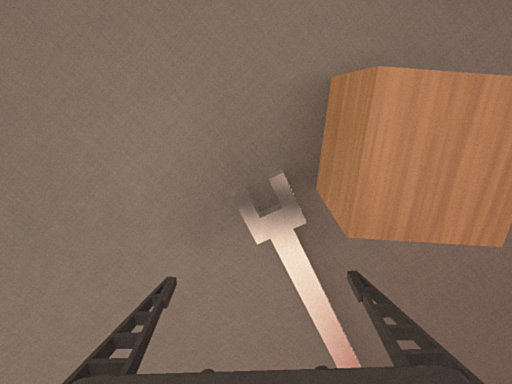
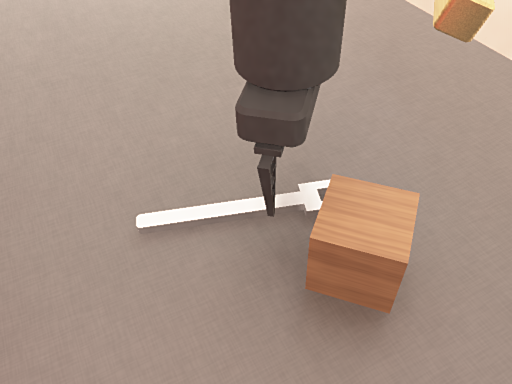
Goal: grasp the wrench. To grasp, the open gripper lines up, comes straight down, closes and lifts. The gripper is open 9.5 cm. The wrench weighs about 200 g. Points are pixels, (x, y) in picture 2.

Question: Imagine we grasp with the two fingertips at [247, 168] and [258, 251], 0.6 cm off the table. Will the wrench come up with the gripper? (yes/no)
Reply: yes
